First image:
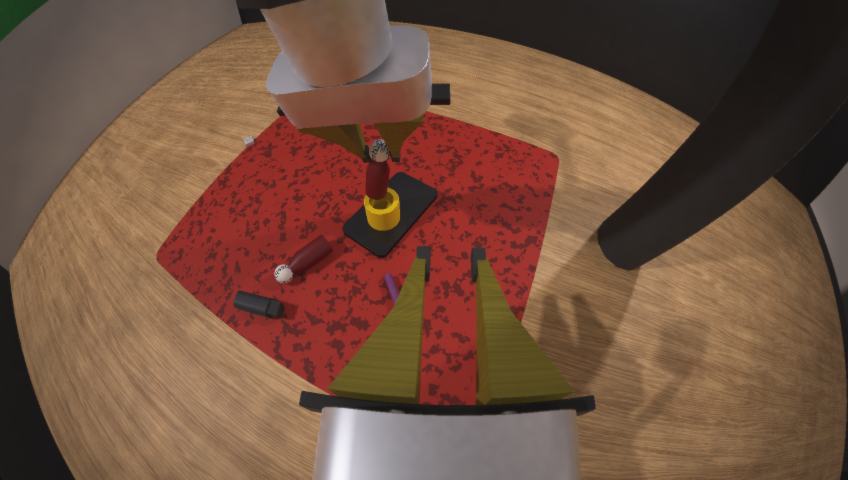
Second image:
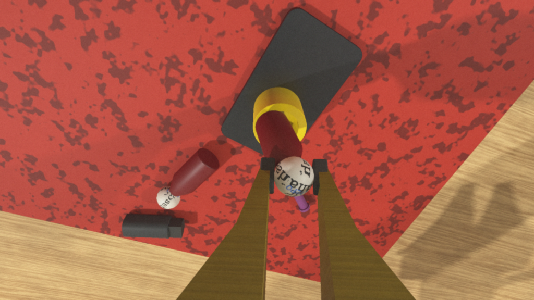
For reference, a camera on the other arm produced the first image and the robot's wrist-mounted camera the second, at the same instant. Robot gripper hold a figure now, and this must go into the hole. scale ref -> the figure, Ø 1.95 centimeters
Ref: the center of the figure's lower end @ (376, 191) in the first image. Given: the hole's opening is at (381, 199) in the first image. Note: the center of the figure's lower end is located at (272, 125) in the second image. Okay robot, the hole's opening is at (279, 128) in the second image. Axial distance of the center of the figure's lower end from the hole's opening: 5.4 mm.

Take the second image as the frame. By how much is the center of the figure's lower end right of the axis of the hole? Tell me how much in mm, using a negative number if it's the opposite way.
-4.5
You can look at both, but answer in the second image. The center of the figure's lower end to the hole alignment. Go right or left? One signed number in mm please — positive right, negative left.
4.5
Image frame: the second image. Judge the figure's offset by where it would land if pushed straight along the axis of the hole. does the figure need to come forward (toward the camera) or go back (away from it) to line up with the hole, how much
back, 5.2 mm
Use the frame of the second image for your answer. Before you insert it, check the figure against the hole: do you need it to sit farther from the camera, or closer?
Farther
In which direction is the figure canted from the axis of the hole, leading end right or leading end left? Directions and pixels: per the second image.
Left
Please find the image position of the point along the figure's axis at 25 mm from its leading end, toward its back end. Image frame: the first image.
(377, 172)
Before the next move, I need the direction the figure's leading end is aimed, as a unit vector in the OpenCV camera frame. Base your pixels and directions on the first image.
[-0.18, 0.52, 0.83]
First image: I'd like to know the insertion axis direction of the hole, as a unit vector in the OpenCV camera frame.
[-0.03, 0.54, 0.84]
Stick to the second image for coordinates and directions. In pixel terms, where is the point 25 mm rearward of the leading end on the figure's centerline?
(281, 147)
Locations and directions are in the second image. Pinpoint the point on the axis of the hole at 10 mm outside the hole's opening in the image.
(281, 136)
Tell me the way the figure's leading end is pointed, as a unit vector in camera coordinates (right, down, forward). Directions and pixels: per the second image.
[-0.18, -0.51, 0.84]
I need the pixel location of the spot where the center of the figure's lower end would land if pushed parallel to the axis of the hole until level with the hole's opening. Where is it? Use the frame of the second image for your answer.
(271, 121)
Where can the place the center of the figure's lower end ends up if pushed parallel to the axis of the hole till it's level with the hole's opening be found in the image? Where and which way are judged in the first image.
(376, 195)
